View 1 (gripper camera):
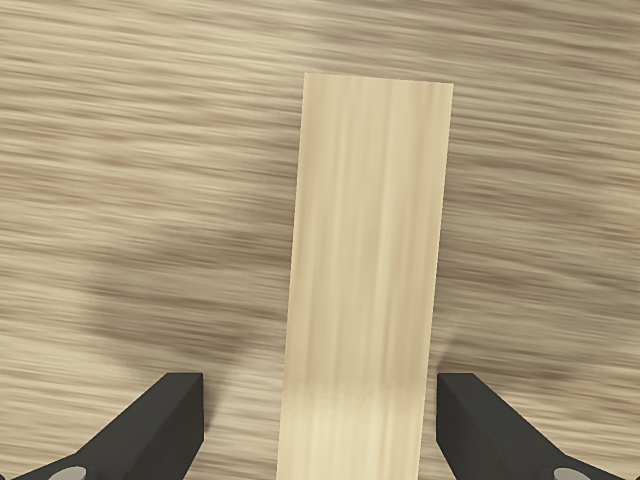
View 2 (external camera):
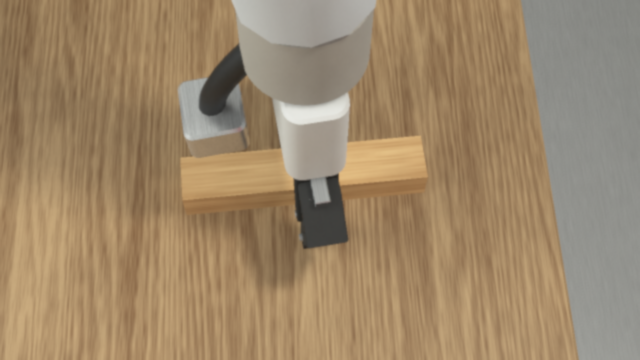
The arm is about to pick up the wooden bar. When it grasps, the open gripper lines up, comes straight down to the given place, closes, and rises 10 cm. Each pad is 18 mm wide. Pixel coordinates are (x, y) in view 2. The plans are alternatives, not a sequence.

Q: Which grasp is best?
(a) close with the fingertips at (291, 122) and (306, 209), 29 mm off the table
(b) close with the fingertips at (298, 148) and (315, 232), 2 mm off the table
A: (b)

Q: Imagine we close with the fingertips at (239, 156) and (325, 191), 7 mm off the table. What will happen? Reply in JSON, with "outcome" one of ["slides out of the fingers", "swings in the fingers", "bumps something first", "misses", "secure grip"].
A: {"outcome": "bumps something first"}

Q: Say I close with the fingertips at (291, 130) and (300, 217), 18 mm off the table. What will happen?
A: It's held firmly, and lifts cleanly.

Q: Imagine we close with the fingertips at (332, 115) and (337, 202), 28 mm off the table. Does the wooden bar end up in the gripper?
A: No.
